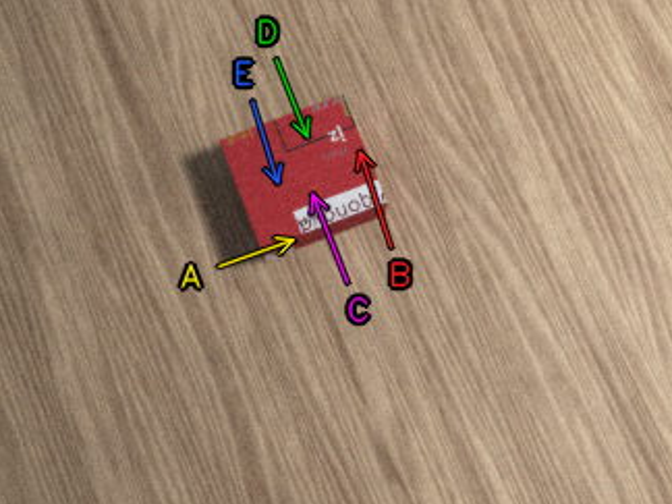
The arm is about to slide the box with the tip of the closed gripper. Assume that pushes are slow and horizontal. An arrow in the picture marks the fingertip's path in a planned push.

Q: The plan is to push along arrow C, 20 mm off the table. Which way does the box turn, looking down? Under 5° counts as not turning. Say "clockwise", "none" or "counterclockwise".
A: none
